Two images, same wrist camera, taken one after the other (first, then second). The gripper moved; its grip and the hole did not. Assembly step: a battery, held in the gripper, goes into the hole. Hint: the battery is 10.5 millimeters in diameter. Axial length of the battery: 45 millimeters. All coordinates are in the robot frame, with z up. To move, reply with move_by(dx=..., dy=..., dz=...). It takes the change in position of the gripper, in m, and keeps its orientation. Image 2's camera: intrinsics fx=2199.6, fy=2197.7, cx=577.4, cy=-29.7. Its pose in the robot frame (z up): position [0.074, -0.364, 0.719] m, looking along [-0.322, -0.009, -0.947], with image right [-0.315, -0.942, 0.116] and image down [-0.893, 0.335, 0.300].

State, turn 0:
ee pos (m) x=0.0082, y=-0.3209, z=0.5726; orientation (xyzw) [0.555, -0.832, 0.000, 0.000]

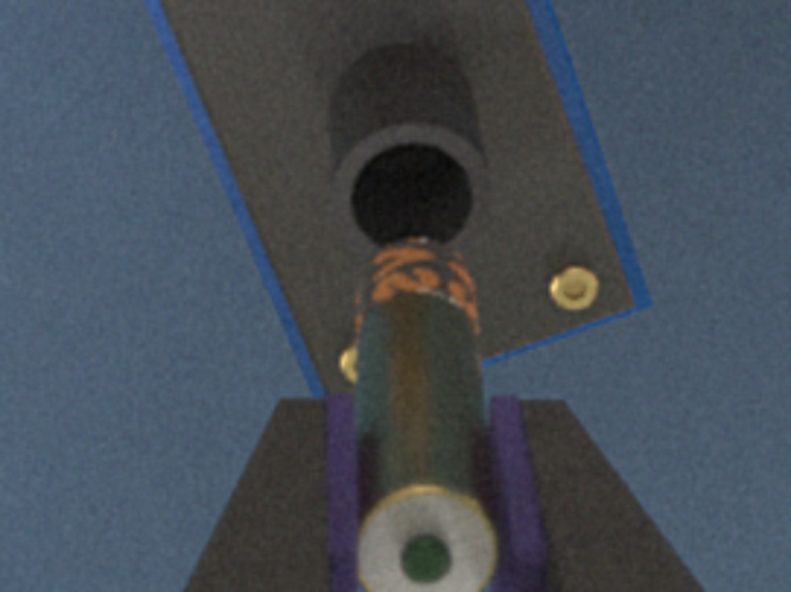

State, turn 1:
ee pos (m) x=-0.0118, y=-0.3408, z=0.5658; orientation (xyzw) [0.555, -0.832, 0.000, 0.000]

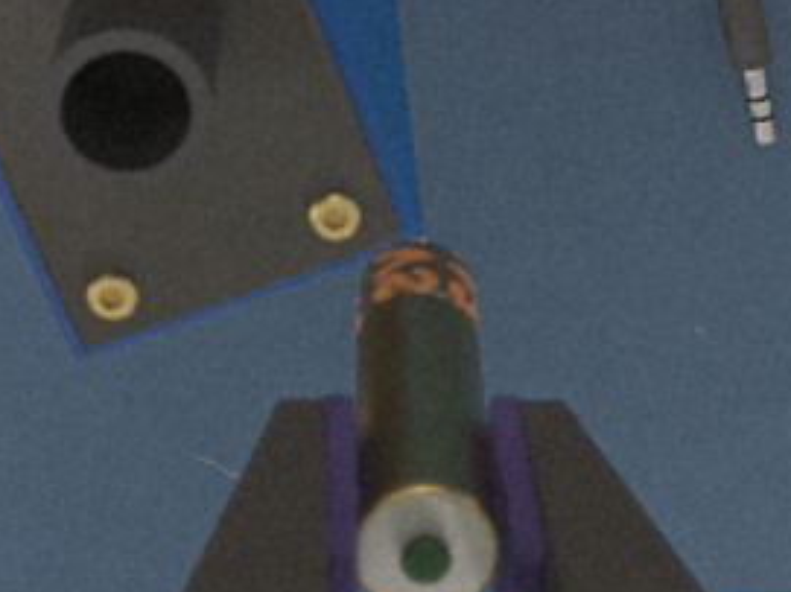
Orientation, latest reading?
[0.555, -0.832, 0.000, 0.000]
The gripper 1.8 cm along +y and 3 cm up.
move_by(dx=0.0000, dy=0.0180, dz=0.0300)
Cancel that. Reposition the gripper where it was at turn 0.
move_by(dx=0.0200, dy=0.0199, dz=0.0068)
